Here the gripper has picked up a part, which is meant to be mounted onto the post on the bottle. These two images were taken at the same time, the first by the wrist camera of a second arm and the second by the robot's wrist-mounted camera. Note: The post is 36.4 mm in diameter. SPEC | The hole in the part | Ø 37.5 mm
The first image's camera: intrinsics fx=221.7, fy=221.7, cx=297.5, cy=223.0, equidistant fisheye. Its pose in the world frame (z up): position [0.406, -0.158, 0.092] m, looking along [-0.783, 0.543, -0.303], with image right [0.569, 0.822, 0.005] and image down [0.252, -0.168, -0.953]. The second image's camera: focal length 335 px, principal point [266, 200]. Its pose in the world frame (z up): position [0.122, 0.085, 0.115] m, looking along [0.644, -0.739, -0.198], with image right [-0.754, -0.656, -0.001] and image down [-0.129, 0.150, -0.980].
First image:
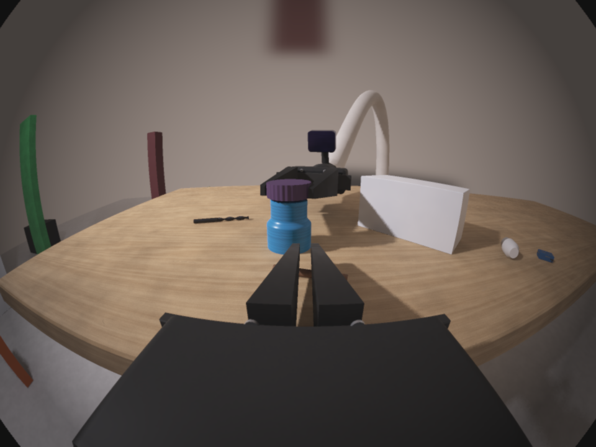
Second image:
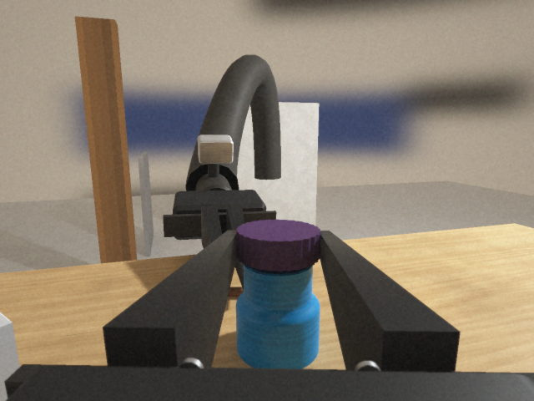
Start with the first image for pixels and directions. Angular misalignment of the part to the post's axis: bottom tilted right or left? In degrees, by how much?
Right, 1°

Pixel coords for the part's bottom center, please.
[289, 196]

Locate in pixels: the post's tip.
[288, 199]

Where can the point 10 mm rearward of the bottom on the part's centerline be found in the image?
[288, 186]

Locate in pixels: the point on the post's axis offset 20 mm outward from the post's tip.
[288, 178]

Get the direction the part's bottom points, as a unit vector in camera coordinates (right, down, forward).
[0.01, 0.95, 0.32]

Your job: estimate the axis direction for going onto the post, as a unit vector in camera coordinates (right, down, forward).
[-0.01, 0.95, 0.30]

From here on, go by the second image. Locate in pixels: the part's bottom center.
[278, 255]

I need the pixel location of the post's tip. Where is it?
[278, 260]

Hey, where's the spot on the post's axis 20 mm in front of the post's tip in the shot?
[278, 223]

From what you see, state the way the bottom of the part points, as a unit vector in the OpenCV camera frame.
[-0.01, 0.98, 0.18]

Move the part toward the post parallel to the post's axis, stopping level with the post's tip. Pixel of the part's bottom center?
[277, 260]

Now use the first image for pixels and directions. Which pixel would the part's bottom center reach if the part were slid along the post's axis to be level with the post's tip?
[289, 199]

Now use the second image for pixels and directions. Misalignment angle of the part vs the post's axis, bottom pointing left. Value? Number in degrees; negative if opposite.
0
